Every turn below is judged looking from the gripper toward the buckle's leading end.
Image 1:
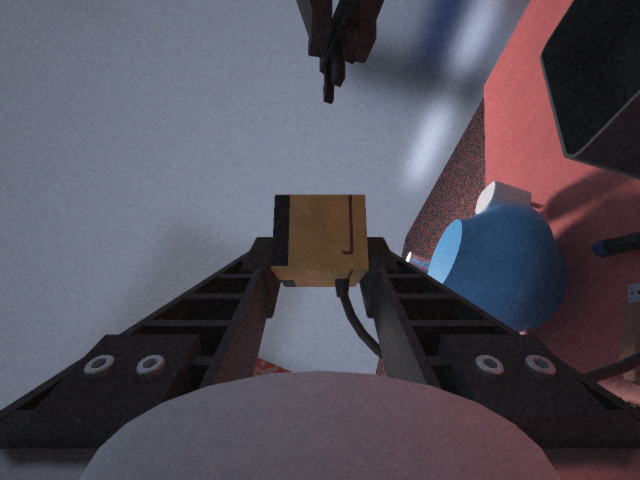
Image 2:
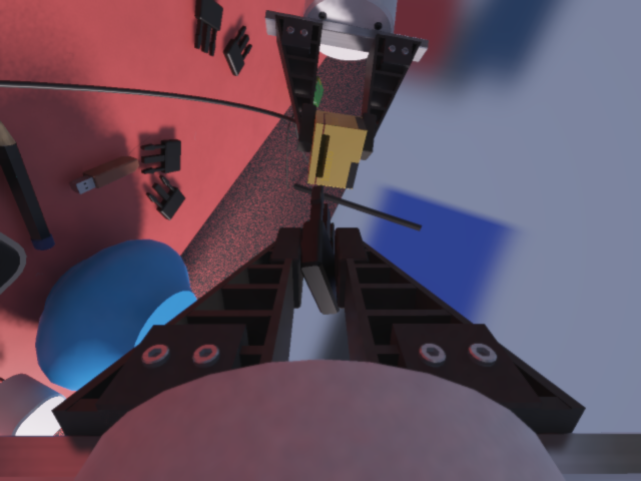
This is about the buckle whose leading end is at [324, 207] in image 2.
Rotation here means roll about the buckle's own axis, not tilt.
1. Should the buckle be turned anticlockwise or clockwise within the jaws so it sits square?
Clockwise
